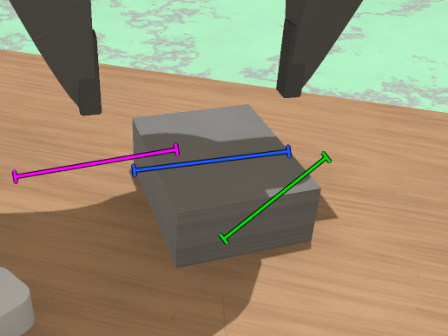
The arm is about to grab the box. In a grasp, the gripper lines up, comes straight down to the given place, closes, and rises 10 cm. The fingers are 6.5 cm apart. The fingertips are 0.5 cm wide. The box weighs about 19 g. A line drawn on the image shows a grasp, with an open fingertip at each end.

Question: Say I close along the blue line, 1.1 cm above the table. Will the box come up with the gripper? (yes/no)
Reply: yes
